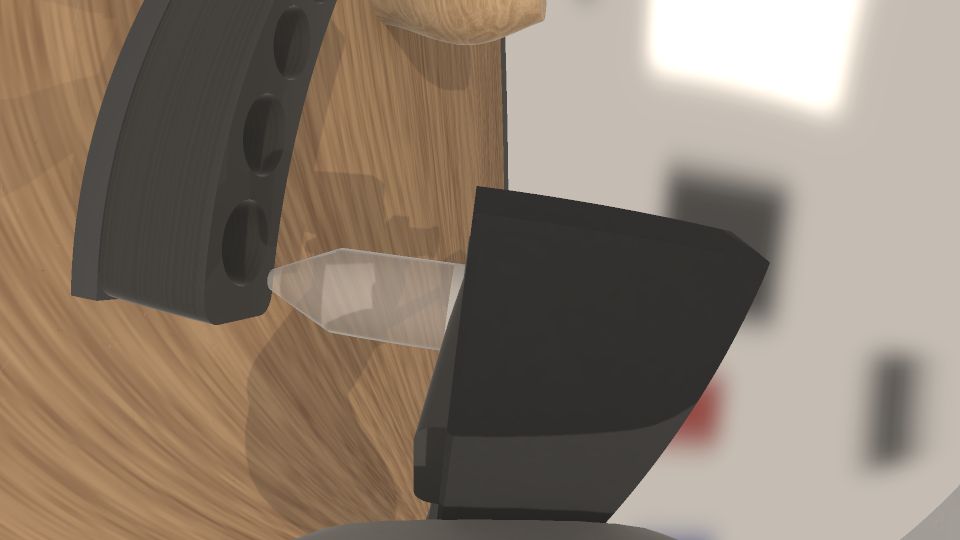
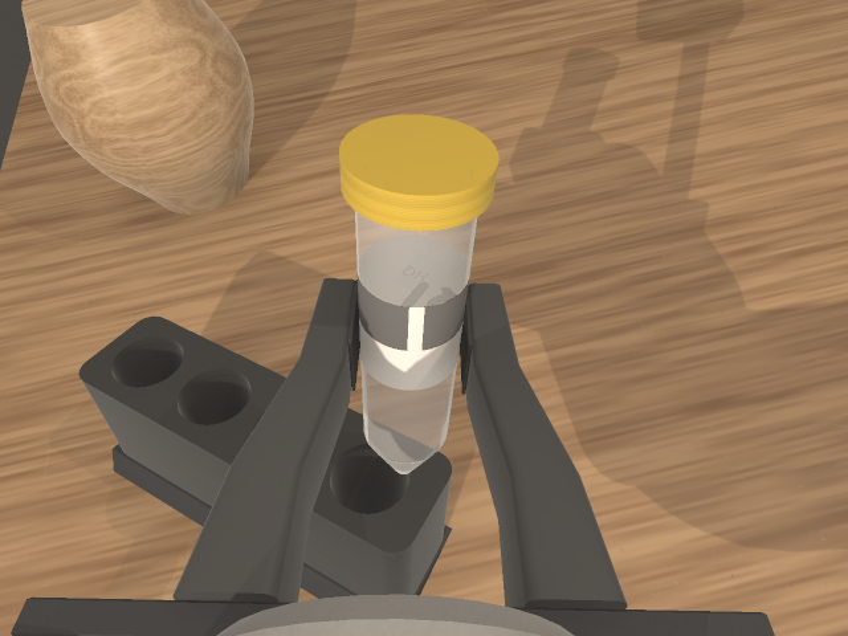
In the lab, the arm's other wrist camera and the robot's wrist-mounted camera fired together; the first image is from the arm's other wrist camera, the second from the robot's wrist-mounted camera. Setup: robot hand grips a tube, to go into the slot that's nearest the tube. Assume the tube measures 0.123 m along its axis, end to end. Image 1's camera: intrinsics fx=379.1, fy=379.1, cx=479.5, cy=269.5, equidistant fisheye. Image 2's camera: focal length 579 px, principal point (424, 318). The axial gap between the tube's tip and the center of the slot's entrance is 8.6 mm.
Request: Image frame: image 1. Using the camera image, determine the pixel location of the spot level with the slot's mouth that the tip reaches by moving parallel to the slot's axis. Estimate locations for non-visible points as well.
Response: (251, 276)
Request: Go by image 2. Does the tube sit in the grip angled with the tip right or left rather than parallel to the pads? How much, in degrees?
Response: Left, 1 degree
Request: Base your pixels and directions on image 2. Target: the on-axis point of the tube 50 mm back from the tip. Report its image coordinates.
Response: (408, 376)
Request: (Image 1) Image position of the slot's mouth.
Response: (246, 243)
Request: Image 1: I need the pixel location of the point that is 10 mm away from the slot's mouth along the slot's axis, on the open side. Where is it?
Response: (271, 246)
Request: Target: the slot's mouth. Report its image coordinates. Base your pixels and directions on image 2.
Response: (369, 476)
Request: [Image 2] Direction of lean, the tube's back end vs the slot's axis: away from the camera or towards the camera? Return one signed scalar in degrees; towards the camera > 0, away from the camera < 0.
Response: 0
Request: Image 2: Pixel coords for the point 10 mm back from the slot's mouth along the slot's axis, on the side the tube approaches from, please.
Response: (368, 462)
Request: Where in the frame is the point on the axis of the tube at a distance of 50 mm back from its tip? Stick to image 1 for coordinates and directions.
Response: (414, 302)
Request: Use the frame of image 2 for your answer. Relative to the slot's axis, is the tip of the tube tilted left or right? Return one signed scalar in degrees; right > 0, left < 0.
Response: -1
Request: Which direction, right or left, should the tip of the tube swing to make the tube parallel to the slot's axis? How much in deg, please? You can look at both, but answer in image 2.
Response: Right, 1 degree
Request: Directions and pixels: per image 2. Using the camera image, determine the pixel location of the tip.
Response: (403, 465)
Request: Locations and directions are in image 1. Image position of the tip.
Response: (272, 279)
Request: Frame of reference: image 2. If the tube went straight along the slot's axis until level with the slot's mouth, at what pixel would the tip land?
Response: (403, 478)
